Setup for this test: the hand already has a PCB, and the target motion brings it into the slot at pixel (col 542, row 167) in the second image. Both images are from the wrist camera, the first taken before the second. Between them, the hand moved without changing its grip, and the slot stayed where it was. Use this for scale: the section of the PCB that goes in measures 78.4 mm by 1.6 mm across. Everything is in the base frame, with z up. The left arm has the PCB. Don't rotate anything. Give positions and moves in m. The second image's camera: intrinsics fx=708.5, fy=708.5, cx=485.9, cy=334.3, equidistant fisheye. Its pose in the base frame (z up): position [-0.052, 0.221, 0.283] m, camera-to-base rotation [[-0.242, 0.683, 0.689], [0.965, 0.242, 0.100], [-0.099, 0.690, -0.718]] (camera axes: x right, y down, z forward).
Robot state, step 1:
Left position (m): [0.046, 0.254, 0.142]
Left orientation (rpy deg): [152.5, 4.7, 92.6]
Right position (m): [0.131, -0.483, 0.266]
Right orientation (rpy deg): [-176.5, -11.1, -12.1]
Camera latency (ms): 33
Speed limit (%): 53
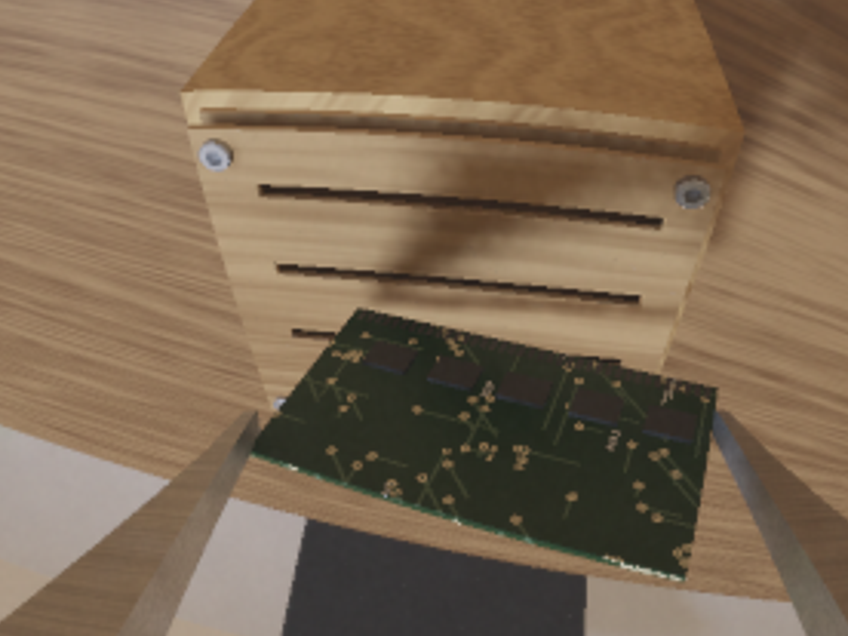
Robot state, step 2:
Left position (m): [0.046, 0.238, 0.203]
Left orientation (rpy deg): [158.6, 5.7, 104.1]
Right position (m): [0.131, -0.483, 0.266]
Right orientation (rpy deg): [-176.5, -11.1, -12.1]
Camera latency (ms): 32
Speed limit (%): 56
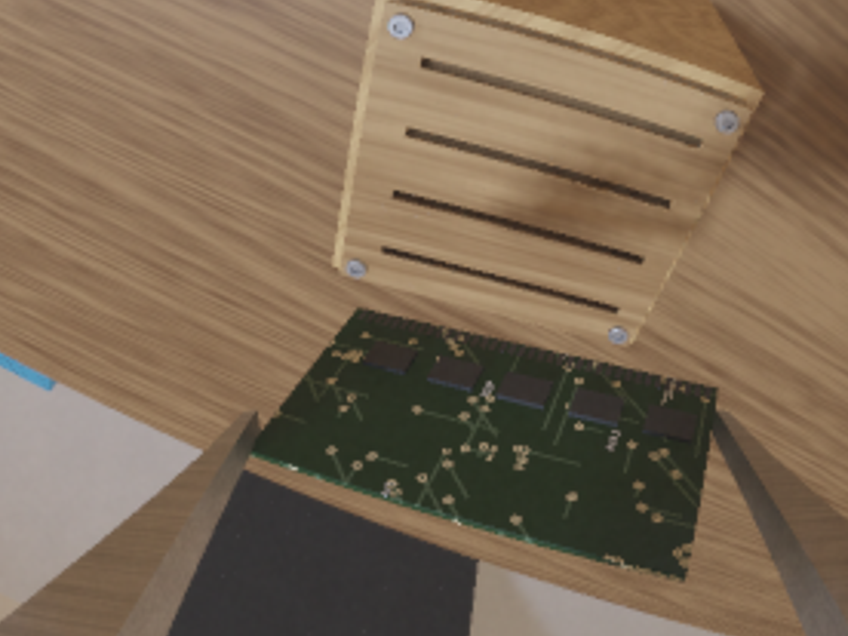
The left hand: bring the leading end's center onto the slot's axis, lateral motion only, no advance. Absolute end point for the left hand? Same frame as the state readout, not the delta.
[0.046, 0.238, 0.203]

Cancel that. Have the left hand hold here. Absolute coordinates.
[0.046, 0.238, 0.203]

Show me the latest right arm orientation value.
[-176.5, -11.1, -12.1]
